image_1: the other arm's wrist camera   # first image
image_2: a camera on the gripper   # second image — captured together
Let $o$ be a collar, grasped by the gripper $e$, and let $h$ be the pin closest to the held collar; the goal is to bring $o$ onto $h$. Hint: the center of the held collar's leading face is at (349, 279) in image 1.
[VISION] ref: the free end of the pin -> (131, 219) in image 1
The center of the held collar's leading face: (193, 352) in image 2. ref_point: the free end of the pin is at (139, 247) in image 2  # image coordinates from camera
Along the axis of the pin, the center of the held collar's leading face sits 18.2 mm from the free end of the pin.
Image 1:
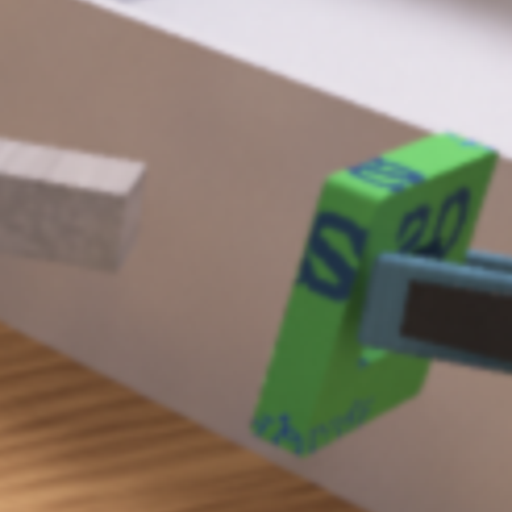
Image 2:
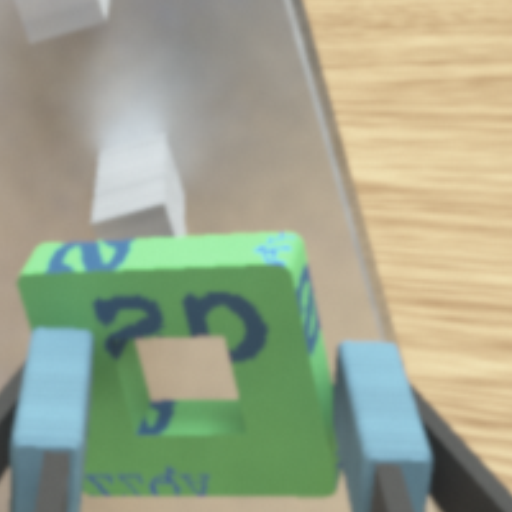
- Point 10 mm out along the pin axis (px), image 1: (248, 240)
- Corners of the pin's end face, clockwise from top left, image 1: (146, 164), (137, 242), (116, 274), (125, 194)
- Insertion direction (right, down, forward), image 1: [-0.91, -0.19, 0.36]
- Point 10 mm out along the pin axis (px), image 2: (137, 289)
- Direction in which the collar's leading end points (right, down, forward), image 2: [0.23, -0.48, 0.84]
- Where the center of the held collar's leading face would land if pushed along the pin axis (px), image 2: (190, 269)
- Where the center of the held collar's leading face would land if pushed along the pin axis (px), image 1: (138, 240)
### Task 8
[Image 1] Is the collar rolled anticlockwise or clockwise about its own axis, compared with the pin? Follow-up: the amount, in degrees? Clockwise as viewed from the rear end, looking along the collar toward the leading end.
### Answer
Clockwise, 6°
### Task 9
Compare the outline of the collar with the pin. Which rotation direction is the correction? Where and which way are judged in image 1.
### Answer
Counterclockwise
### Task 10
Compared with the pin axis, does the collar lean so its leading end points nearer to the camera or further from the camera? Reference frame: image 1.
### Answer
Further
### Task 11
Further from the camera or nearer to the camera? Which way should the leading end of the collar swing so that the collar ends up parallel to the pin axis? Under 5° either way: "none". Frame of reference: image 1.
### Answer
Nearer
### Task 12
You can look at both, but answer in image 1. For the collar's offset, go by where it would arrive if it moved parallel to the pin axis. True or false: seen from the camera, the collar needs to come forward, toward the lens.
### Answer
True
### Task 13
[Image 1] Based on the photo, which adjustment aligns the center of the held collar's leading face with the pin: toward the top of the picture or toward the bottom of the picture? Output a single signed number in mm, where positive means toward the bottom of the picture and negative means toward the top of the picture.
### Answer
-1.7
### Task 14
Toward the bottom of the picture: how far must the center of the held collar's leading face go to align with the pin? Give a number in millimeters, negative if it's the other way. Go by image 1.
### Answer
-1.7
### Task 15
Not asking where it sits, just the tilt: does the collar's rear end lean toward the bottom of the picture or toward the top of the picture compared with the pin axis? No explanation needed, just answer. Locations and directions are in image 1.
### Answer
Down
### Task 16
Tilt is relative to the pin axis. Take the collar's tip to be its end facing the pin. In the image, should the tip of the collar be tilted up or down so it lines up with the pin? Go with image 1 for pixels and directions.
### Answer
down
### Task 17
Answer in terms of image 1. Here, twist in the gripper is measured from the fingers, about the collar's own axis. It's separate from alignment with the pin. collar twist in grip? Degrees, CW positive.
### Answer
-16°
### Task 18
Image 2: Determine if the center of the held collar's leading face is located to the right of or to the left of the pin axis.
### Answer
Right
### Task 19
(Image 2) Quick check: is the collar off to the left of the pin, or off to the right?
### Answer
It's off to the right.
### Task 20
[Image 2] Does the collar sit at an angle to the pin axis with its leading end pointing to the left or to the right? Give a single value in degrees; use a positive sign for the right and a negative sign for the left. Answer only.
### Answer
15
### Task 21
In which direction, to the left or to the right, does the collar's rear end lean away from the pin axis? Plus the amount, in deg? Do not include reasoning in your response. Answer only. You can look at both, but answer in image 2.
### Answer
Left, 15°
